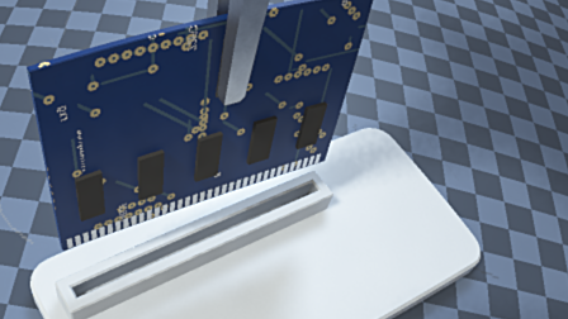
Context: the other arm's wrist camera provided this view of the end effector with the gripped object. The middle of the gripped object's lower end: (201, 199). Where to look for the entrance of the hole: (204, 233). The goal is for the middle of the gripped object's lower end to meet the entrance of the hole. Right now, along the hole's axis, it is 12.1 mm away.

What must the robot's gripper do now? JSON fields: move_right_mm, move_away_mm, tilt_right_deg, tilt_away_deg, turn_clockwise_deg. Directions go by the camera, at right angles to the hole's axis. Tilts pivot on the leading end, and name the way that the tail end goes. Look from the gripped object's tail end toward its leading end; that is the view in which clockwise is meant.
{"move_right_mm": 2.3, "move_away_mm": -1.6, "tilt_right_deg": 2, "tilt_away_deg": -2, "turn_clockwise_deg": -5}
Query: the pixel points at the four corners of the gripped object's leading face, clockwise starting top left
(66, 244), (316, 158), (320, 162), (68, 249)
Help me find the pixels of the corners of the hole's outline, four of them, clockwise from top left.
(71, 286), (312, 181), (319, 189), (77, 296)
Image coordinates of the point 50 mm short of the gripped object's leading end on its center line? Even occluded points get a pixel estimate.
(219, 34)
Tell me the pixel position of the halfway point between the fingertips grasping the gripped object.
(222, 89)
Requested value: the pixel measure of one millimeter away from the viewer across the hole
3.2
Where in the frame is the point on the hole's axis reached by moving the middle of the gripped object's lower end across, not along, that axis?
(209, 206)
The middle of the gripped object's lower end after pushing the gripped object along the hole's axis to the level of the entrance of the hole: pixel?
(196, 226)
